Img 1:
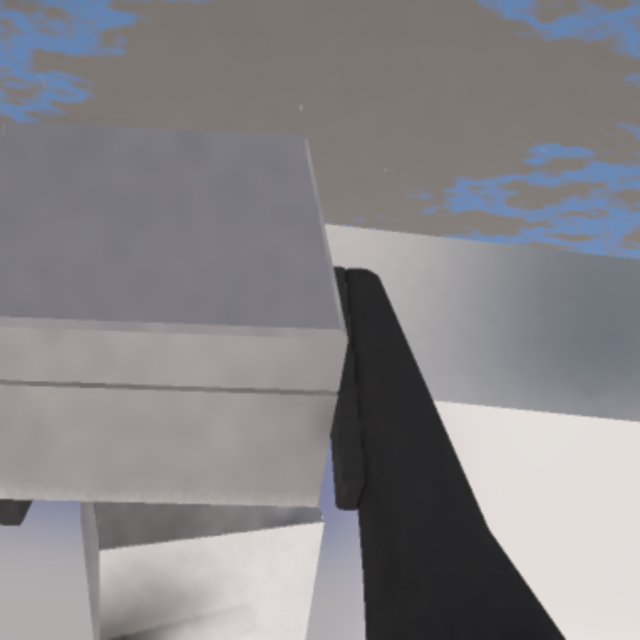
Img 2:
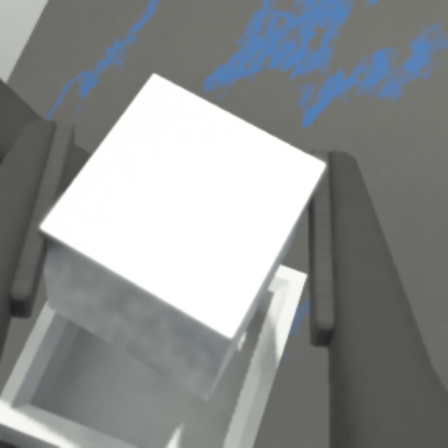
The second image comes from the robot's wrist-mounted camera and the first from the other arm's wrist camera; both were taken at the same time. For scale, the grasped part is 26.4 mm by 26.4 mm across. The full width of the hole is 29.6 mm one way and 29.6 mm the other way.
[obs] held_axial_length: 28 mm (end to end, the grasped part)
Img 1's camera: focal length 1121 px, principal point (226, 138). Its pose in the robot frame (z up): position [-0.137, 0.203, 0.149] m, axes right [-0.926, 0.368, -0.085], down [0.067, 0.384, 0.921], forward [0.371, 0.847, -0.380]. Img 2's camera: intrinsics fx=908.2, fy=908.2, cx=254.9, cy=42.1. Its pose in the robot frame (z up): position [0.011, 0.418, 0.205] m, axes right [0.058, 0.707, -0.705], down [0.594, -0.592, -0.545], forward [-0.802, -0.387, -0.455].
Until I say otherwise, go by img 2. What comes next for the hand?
Turn the grasped part 9° counterclockwise, as seen from its back end. Shift the grasped part 1 mm left and 7 mm closer to the camera. Then push it straight in.
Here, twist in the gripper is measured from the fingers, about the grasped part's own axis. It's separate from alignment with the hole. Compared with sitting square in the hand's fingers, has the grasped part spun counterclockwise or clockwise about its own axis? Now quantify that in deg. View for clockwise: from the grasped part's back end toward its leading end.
clockwise, 24°
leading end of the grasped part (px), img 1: (194, 448)
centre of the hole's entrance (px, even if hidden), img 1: (144, 377)
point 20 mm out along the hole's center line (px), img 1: (137, 493)
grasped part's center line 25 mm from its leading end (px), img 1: (186, 575)
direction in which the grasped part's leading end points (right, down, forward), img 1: [0.06, -0.84, -0.53]
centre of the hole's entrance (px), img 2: (158, 342)
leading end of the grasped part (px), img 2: (173, 276)
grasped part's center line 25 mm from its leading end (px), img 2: (187, 204)
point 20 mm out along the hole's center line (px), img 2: (161, 299)
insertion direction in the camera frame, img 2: [-0.11, 0.57, 0.82]
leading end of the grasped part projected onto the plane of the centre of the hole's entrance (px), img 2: (171, 301)
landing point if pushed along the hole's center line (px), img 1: (200, 382)
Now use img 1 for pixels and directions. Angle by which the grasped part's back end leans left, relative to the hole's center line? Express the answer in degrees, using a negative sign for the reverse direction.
-1
